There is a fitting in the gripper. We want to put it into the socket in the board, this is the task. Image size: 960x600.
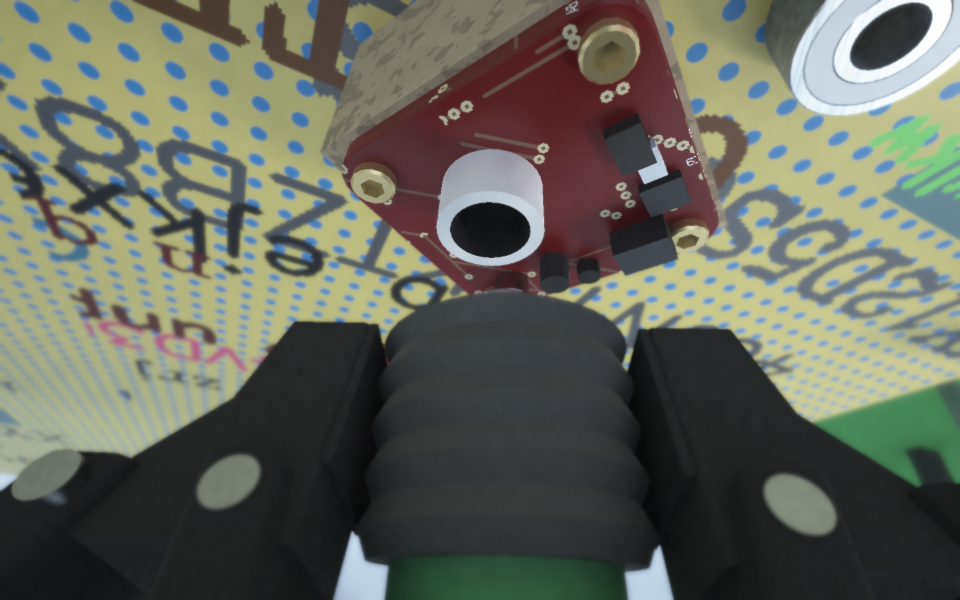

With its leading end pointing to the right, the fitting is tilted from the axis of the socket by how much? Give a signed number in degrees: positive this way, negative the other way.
-1

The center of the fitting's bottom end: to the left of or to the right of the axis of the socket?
Right

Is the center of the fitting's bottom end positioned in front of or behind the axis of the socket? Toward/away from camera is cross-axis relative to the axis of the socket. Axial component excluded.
Behind

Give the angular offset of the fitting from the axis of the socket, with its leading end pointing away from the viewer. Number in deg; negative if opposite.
-1

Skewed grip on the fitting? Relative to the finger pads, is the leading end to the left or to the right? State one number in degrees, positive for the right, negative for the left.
-1
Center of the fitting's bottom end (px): (503, 310)
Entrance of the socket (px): (490, 232)
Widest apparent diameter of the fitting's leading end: 76 px
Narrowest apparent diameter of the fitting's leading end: 40 px
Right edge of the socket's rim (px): (530, 233)
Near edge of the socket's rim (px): (490, 202)
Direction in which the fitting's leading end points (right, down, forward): [0.03, -0.84, 0.54]
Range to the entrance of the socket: 6.8 cm
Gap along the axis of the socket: 11 mm
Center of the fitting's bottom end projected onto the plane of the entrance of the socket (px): (504, 250)
